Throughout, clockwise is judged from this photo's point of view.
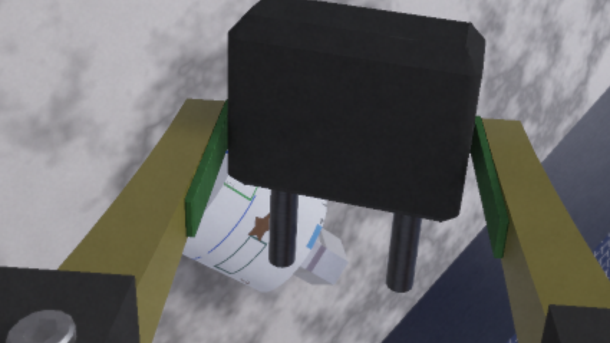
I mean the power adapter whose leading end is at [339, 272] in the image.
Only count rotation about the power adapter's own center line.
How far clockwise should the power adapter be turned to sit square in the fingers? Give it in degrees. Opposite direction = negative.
-10

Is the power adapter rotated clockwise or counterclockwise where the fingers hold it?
clockwise
